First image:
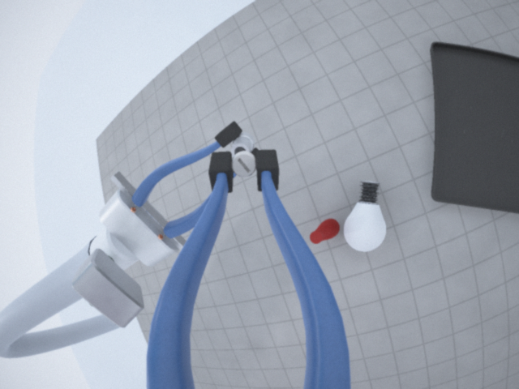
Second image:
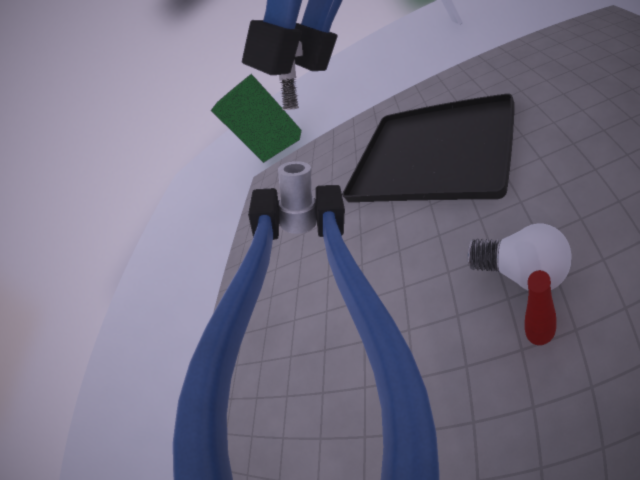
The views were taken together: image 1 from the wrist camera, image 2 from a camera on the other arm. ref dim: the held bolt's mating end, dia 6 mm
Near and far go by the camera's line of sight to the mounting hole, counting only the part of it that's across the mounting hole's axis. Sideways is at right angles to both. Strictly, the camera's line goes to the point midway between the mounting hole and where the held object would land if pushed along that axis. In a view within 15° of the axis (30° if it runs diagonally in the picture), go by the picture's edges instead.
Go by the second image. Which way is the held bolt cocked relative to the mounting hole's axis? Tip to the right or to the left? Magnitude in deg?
right, 2.4°
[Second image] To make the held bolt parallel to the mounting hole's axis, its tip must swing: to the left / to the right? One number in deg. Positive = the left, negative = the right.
2.4
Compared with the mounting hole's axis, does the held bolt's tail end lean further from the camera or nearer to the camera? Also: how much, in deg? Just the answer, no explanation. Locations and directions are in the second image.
further, 9.0°
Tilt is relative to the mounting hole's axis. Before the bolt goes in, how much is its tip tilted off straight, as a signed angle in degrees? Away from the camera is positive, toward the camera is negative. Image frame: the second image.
-9.0°
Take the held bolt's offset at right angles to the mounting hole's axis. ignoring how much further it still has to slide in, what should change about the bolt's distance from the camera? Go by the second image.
make it closer
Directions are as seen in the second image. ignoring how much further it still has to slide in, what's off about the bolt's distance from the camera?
it's too far
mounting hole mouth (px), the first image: (240,152)
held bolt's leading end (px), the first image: (245,155)
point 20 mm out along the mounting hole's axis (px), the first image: (235,163)
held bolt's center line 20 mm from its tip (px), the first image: (244,163)
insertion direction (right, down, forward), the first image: [0.06, -0.45, 0.89]
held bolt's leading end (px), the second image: (290,108)
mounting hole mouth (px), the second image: (294,168)
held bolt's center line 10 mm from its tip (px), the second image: (287,80)
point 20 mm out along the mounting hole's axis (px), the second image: (290,113)
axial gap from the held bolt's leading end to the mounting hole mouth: 19.8 mm
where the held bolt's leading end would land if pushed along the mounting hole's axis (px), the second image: (294,160)
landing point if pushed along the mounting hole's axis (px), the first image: (248,145)
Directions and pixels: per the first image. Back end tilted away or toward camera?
toward
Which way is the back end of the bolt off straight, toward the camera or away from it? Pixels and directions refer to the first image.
Toward the camera, by 9.1°.
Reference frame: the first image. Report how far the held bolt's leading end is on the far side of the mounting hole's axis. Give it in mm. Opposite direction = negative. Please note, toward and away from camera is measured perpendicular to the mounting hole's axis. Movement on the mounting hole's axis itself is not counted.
-6.0
